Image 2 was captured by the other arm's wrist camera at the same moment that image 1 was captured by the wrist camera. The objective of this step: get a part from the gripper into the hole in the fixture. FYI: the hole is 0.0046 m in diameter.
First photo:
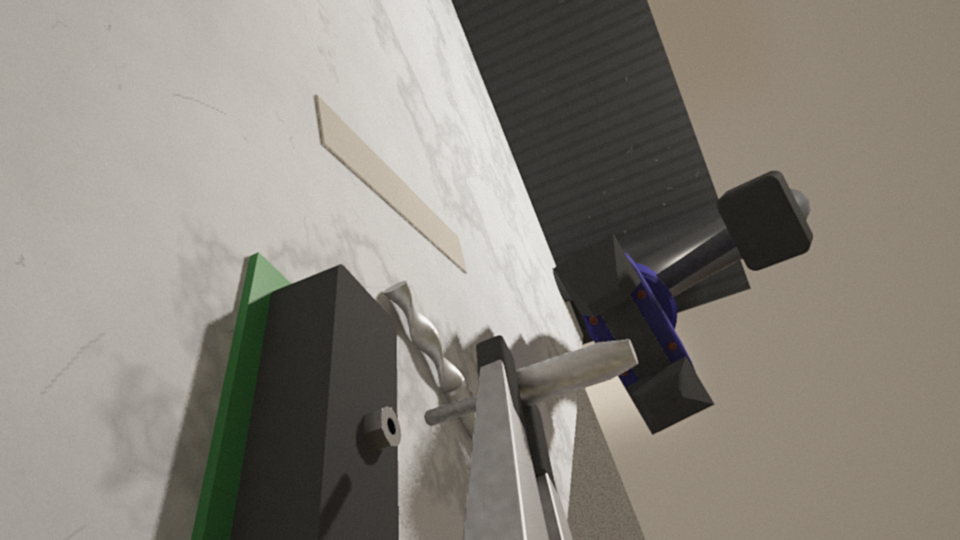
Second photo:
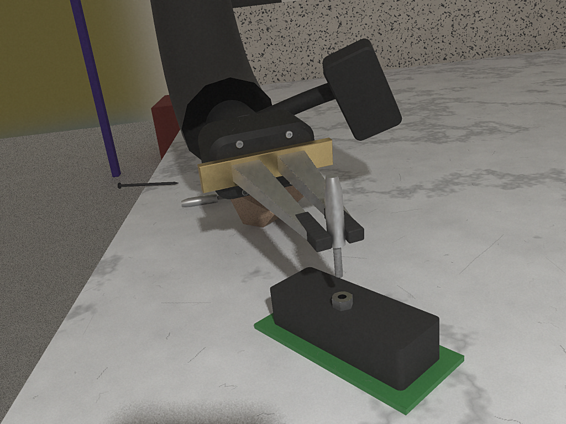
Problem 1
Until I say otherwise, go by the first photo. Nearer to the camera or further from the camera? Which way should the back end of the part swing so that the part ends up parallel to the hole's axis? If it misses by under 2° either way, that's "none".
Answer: none

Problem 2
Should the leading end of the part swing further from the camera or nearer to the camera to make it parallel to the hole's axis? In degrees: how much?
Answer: nearer, 1°

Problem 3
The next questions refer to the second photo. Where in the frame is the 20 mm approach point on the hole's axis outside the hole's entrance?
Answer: (339,261)

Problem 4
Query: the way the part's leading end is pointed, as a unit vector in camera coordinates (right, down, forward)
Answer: [0.10, 0.93, 0.34]

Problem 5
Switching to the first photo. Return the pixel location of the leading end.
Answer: (426,419)

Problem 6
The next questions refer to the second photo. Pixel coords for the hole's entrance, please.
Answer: (342,296)

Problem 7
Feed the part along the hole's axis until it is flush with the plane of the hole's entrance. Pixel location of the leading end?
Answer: (340,294)

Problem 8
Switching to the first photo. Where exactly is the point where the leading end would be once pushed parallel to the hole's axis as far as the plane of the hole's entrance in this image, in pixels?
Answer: (389,431)

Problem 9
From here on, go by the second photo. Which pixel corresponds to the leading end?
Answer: (339,276)

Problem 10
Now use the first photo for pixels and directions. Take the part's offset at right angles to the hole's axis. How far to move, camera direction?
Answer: 2 mm away from the camera.

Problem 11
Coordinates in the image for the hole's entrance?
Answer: (391,426)

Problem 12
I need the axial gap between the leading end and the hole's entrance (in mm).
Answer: 11 mm

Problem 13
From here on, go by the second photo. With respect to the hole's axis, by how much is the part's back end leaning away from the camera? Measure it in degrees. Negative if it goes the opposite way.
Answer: 1
